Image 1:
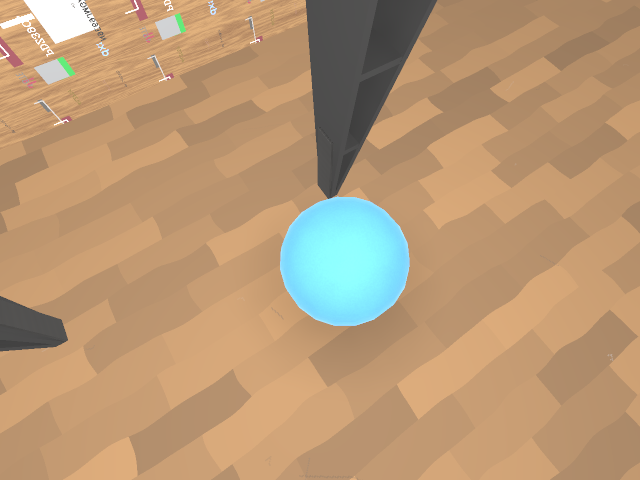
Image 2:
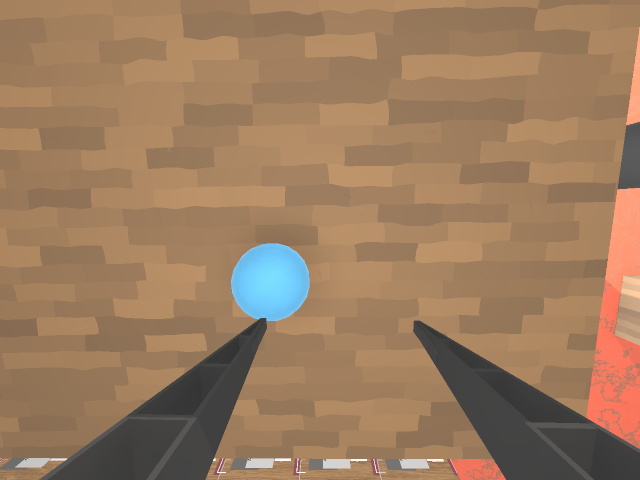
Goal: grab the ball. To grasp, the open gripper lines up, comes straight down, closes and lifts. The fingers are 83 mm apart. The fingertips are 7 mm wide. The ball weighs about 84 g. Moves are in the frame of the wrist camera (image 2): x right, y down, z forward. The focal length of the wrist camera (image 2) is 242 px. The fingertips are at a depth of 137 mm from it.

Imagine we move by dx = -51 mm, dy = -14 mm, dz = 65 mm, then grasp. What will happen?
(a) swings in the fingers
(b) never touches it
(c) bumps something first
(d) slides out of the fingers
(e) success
e
